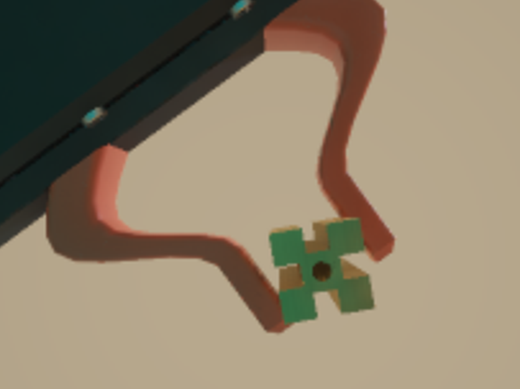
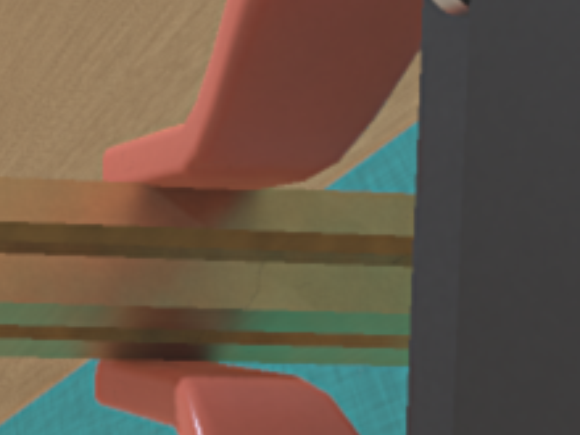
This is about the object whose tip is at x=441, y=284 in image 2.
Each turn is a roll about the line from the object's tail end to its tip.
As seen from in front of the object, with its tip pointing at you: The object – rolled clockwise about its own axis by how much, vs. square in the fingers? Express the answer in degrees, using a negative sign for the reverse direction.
+26
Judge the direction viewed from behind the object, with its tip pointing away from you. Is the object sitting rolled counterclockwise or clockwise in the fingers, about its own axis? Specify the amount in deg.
26° counterclockwise
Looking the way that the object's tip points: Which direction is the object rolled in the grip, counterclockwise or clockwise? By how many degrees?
26° counterclockwise
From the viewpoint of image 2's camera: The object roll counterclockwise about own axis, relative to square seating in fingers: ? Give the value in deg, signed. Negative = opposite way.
+26
